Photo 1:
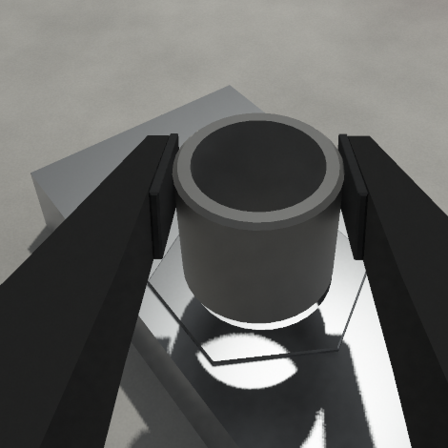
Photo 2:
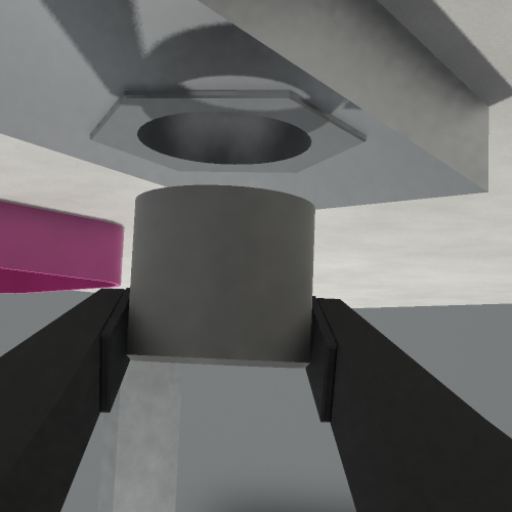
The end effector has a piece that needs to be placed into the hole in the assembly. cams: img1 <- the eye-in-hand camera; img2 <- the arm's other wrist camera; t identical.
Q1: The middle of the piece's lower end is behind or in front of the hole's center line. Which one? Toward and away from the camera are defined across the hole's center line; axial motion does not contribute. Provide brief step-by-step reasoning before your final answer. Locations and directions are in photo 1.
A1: Photo 1: leading end at (258, 260), hole at (261, 269)
Photo 2: leading end at (225, 206), hole at (224, 141)
Let g be the gap along the axis, d the offset away from photo 1's camera, and s the offset to the right in photo 1
s ≈ -0.7 mm
In photo 1 it looks 2.1 mm out along the axis: 0.63 g + 0.78 d = 2.1
In photo 2 it looks 12.4 mm out along the axis: 0.96 g + 0.29 d = 12.4
Solving: g = 16.0 mm, d = -10.2 mm
=> In front
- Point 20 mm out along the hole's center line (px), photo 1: (261, 216)
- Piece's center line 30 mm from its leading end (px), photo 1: (258, 163)
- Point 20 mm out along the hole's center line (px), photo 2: (220, 235)
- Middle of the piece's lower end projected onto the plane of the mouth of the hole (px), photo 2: (228, 125)
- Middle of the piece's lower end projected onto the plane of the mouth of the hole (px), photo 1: (257, 302)
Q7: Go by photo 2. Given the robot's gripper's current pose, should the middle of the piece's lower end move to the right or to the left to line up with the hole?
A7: Left
